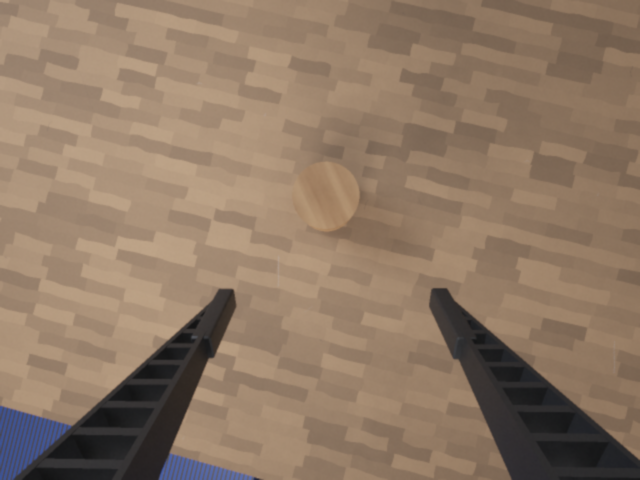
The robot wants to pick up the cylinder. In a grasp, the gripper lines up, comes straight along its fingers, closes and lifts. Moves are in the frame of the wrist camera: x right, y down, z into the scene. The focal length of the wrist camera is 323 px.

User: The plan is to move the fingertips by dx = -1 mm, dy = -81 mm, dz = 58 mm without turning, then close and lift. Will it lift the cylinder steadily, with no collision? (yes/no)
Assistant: no
